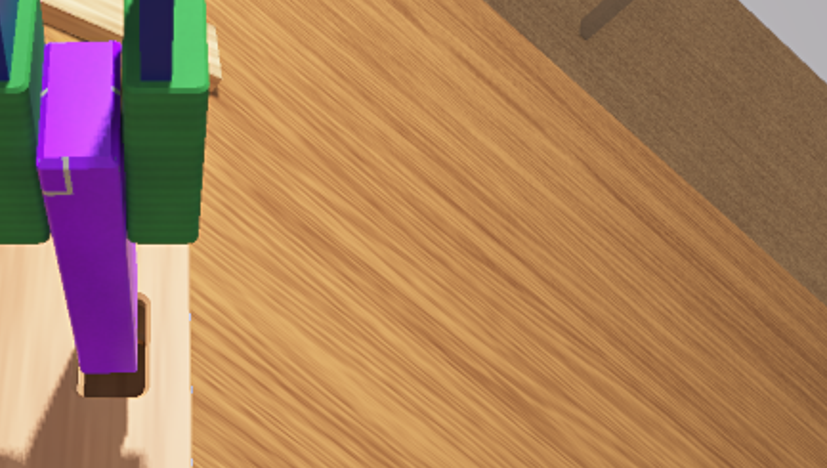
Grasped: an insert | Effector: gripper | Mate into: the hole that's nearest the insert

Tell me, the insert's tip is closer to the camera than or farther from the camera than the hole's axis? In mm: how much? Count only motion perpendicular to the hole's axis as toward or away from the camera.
Closer, 4.4 mm
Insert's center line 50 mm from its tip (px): [88, 161]

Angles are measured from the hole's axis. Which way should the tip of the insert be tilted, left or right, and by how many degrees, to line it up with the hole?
Left, 2 degrees

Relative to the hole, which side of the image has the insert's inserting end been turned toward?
Right
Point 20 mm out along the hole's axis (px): [109, 284]
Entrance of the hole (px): [112, 343]

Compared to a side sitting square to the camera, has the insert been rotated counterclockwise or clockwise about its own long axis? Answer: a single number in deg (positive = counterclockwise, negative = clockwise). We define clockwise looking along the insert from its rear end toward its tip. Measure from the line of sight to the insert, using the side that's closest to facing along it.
-8
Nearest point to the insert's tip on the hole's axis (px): [110, 306]
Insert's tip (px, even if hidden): [110, 324]
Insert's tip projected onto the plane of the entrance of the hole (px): [112, 360]
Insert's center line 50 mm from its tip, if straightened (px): [98, 130]

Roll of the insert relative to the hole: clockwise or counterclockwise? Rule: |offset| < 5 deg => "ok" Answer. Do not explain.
ok
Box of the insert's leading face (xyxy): [85, 279, 133, 371]

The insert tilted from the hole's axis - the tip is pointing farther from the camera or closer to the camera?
Farther
